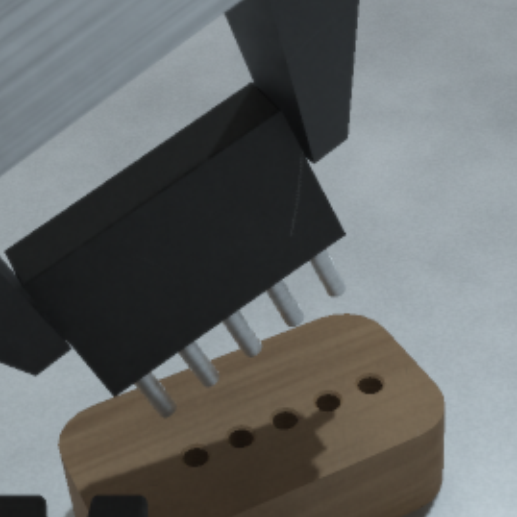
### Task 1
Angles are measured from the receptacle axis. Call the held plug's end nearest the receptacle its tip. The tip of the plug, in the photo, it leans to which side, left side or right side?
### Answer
right
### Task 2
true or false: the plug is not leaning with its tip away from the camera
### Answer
false
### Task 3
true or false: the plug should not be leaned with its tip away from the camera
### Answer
true
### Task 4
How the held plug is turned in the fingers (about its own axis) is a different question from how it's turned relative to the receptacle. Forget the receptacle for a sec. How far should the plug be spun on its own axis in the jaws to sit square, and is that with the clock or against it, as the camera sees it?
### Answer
4 degrees against the clock
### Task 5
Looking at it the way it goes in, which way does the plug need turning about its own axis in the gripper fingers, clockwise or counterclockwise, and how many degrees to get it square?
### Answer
4° counterclockwise
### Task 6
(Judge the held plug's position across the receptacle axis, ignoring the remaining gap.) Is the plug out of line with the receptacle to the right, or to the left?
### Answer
left
